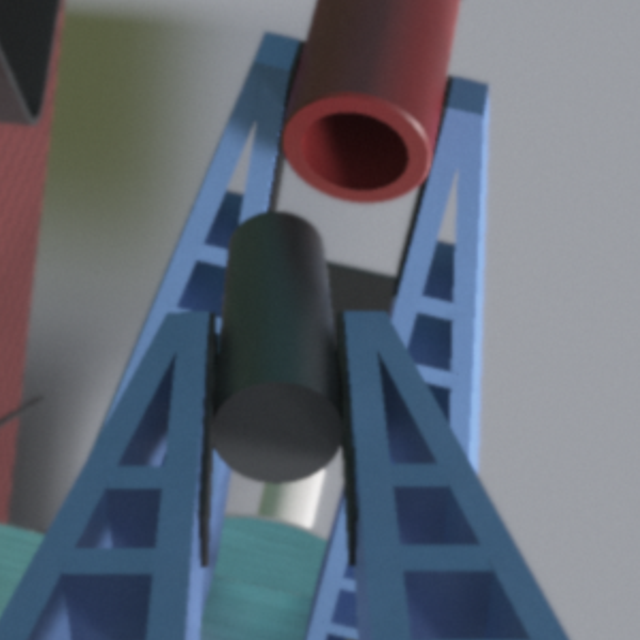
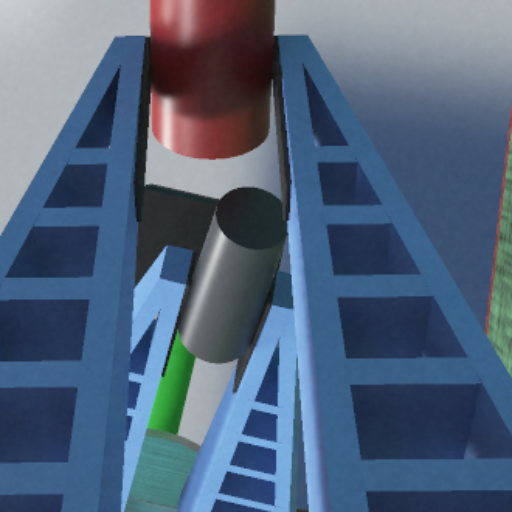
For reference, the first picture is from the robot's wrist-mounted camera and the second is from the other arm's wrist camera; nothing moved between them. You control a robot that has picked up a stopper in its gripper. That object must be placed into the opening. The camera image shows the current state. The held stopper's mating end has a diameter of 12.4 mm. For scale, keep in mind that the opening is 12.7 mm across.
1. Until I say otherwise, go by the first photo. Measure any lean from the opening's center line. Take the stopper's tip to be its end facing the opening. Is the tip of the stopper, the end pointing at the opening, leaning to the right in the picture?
No

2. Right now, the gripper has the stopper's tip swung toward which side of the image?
Left

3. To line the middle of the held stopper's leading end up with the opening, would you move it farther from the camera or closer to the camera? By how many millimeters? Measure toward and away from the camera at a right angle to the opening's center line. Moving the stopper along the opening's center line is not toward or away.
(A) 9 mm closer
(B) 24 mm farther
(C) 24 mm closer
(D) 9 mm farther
A

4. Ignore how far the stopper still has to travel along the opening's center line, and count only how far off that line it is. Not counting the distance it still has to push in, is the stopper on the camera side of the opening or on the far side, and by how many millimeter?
On the far side, 9 mm.

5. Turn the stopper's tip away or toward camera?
toward

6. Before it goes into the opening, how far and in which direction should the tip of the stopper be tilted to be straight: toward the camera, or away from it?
19° toward the camera

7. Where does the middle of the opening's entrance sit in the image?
(355, 152)

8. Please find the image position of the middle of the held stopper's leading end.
(276, 253)

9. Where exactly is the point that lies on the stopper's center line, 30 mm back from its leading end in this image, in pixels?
(277, 412)

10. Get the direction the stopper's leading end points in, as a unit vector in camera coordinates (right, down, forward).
[-0.03, -0.63, 0.78]

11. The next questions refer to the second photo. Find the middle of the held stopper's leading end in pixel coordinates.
(253, 217)

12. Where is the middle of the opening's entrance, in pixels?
(210, 128)

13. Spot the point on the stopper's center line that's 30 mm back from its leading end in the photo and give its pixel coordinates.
(218, 318)

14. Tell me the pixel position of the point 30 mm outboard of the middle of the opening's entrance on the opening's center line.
(208, 283)

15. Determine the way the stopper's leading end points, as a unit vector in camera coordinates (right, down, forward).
[0.17, -0.66, -0.73]

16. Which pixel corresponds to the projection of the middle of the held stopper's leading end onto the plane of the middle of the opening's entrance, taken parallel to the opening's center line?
(255, 159)

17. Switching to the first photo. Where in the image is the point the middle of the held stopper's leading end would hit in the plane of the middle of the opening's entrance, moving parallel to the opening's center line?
(292, 188)

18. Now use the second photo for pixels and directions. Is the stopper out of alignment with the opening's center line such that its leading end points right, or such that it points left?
Right

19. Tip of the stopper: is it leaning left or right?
Right.

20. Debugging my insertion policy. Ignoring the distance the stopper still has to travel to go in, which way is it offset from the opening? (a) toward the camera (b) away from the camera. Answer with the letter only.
a

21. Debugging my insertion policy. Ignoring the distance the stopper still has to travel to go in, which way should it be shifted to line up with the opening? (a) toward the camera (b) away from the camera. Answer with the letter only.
b
